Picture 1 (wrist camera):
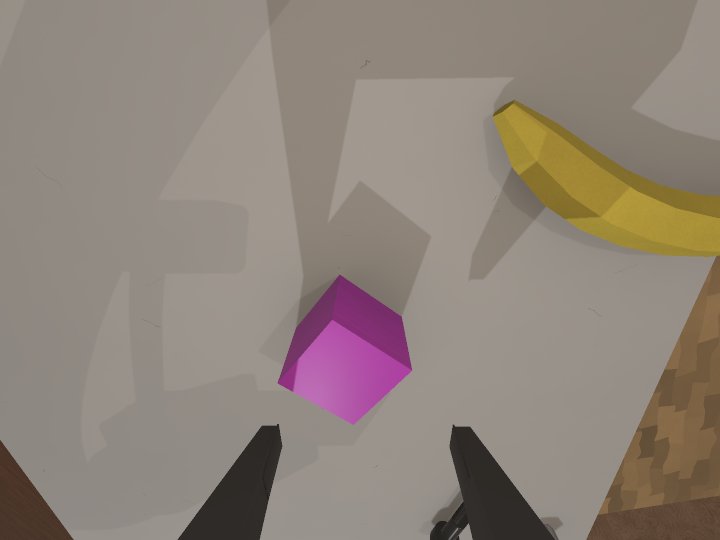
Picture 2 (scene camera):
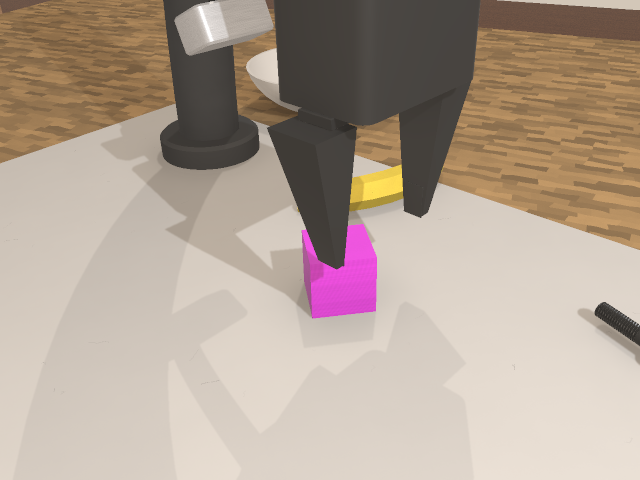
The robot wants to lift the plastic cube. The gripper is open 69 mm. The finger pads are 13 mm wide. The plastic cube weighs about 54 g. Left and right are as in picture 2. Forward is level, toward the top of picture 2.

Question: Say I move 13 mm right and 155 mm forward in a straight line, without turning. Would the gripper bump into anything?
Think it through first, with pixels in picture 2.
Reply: Path of the gripper's tip: [376, 236] to [377, 132]
Height above the table: 48 mm to 48 mm
Nothing is in the way.
Answer: No.
